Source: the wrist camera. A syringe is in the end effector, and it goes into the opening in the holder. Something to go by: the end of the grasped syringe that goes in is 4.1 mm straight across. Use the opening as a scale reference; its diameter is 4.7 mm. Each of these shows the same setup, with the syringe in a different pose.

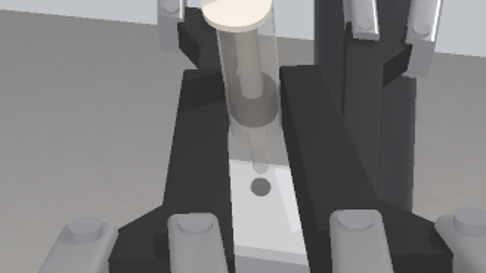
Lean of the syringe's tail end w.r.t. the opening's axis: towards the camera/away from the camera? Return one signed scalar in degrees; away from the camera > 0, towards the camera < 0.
6
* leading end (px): [260, 167]
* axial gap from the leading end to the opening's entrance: 9.6 mm

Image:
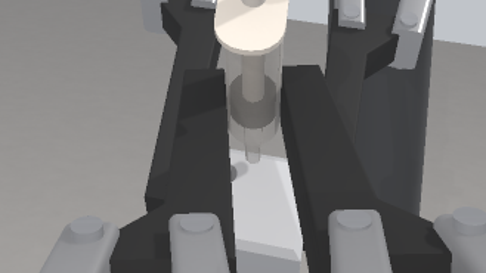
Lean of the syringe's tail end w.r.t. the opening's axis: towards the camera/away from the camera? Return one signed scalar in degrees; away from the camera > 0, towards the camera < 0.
1
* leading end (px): [253, 157]
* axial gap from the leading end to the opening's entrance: 2.3 mm

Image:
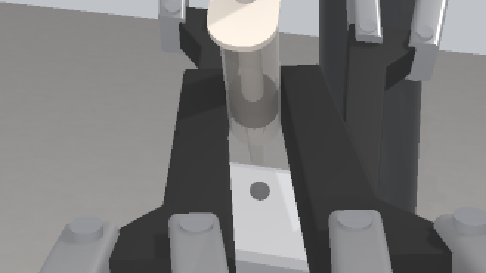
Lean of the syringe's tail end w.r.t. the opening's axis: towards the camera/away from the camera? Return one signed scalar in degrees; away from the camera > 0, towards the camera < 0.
1
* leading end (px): [257, 159]
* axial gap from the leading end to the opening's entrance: 8.2 mm

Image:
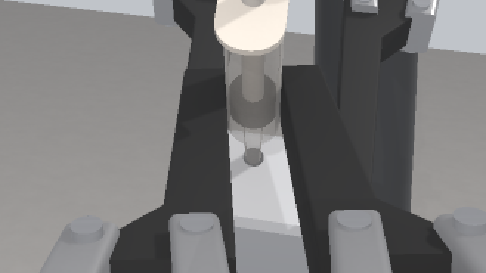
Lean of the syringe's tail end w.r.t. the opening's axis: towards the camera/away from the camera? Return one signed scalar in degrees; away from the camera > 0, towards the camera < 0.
0
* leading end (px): [253, 157]
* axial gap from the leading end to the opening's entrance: 0.2 mm
